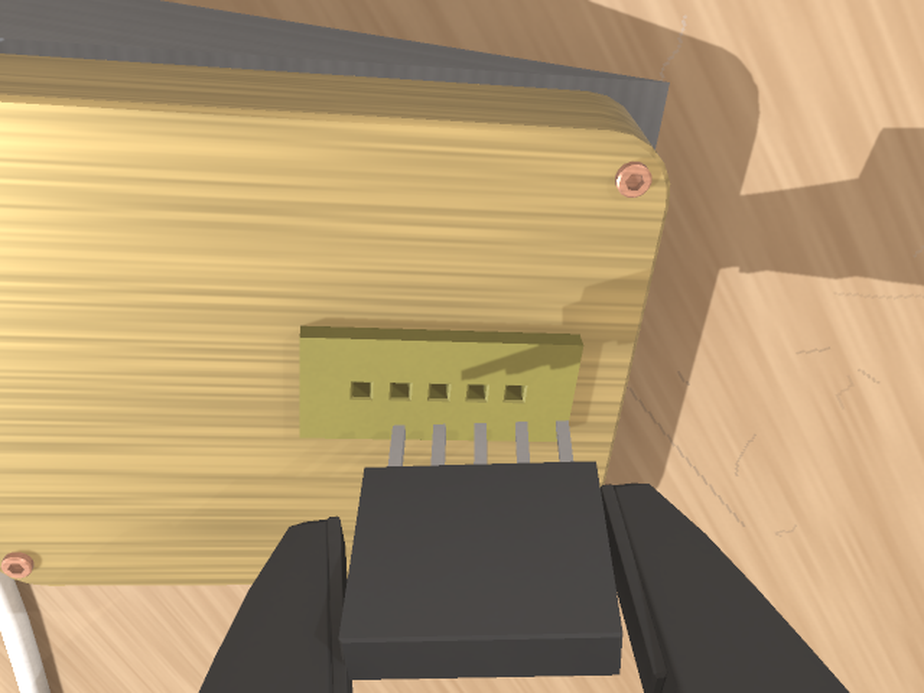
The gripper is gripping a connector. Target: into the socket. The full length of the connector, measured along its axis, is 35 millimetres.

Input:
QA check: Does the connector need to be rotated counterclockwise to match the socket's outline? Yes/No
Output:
No
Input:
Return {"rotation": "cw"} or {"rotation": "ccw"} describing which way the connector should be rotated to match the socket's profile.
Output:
{"rotation": "cw"}
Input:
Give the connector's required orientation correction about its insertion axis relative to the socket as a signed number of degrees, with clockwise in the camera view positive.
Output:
8.2°
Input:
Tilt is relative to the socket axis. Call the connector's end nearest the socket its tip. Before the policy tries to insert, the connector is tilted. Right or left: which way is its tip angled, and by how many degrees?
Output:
Right, 6.1 degrees
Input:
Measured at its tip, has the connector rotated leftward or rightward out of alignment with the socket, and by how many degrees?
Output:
Rightward, 6.1°
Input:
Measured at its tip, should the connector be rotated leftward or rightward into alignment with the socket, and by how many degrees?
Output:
Leftward, 6.1°
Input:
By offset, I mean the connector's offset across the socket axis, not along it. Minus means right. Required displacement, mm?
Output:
4.5 mm
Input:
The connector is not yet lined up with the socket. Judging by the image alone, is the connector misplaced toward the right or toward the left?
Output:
Toward the right
